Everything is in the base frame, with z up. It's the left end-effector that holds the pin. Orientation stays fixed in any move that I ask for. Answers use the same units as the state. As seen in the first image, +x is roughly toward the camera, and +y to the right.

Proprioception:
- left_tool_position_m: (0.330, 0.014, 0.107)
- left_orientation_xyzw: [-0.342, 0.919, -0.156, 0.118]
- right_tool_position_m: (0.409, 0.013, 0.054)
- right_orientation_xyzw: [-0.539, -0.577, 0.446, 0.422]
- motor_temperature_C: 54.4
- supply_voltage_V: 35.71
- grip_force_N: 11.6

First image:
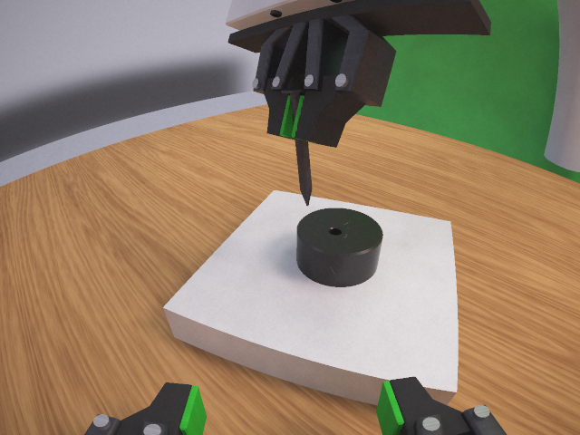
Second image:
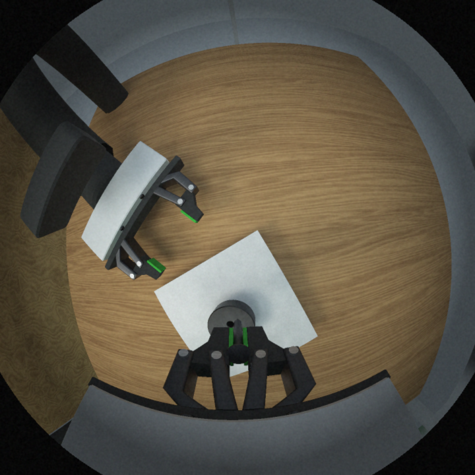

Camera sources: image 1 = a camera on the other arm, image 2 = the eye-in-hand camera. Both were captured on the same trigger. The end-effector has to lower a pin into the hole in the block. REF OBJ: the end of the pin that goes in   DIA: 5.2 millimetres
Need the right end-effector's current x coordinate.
0.409 m

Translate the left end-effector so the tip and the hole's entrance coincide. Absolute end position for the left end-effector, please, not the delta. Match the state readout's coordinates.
(0.329, 0.027, 0.093)
